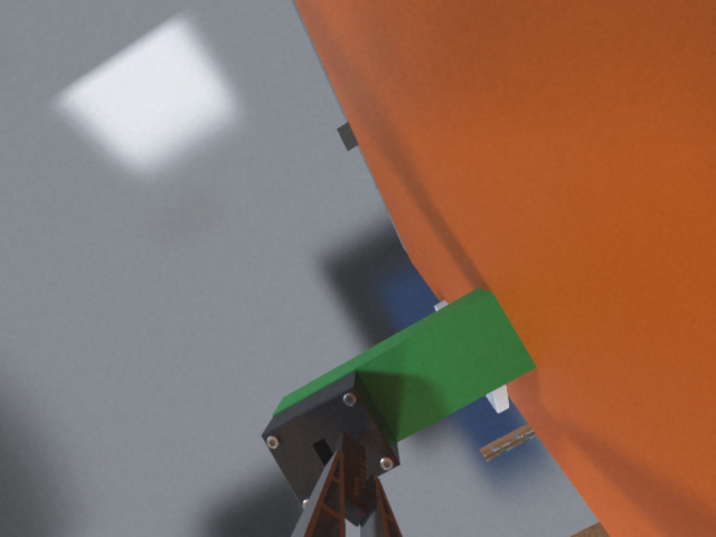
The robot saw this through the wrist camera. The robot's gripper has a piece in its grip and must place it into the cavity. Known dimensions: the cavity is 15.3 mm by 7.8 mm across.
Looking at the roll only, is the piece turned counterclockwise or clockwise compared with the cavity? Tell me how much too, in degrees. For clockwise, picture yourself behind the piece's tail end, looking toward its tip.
counterclockwise, 24°
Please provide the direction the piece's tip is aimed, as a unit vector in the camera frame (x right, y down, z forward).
[0.03, 0.01, 1.00]
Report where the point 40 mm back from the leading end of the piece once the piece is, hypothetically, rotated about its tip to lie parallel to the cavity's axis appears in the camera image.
[344, 500]
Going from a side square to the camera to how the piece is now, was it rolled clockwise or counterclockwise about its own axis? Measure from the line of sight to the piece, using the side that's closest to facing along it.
clockwise
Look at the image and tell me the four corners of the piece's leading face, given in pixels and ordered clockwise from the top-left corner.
[343, 431], [365, 447], [358, 458], [335, 441]
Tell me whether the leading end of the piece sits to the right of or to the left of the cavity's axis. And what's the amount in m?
right, 0.0130 m
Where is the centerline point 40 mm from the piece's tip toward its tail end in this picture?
[348, 497]
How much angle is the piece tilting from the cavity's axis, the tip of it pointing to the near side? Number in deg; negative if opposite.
-2
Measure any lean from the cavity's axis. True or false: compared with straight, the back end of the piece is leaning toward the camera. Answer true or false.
true
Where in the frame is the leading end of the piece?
[350, 444]
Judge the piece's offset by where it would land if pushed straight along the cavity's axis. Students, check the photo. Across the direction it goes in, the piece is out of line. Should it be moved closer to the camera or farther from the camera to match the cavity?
Farther
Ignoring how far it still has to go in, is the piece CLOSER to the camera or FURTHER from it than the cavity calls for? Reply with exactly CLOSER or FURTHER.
CLOSER
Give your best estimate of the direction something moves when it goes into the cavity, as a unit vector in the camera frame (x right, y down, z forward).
[0.06, -0.02, 1.00]
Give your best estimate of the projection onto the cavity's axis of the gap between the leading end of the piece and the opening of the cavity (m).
0.0056 m
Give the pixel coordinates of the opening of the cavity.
[324, 453]
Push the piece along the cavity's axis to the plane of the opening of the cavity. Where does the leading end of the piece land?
[351, 438]
